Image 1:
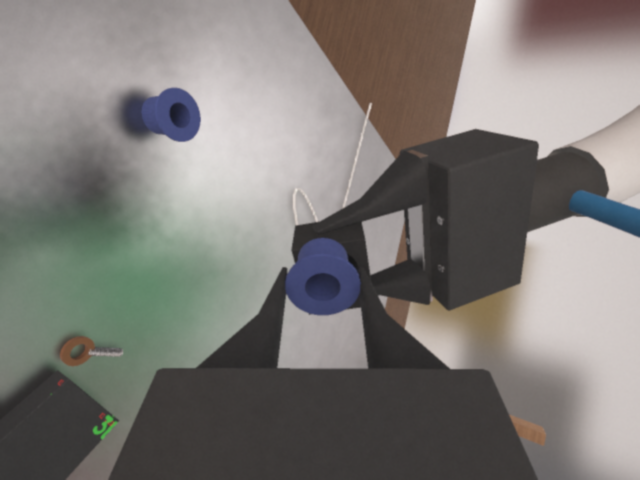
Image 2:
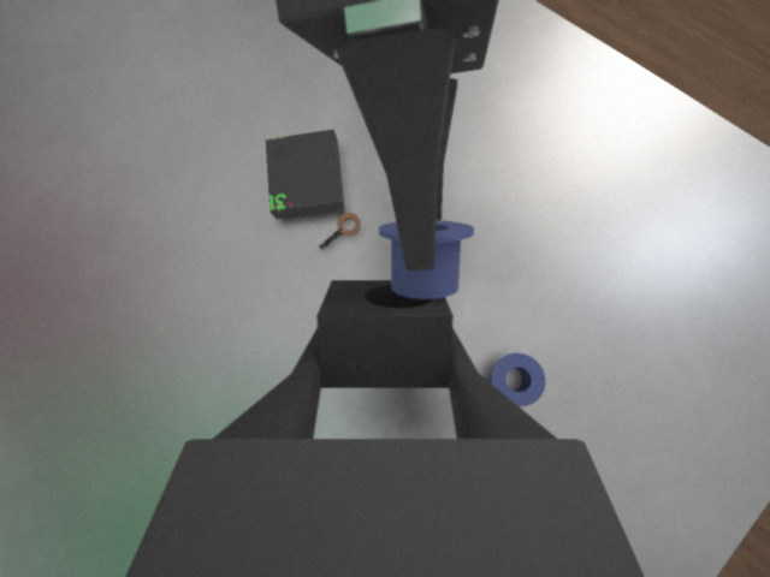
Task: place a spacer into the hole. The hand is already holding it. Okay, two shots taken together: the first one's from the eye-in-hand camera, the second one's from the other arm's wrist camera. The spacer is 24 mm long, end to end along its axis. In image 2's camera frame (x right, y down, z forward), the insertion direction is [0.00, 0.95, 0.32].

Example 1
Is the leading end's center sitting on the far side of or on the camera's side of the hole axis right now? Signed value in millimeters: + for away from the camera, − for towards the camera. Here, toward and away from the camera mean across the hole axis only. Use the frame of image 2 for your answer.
6
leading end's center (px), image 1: [322, 259]
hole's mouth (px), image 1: [334, 271]
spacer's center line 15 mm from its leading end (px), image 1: [322, 276]
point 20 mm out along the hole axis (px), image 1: [335, 294]
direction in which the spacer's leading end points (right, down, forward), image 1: [0.01, -0.51, 0.86]
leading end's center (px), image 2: [424, 287]
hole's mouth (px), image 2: [399, 295]
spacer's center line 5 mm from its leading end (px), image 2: [425, 275]
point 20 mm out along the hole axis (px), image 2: [399, 245]
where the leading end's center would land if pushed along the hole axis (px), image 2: [424, 291]
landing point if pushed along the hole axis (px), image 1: [322, 257]

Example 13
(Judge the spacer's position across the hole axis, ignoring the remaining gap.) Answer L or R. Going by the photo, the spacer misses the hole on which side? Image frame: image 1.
L
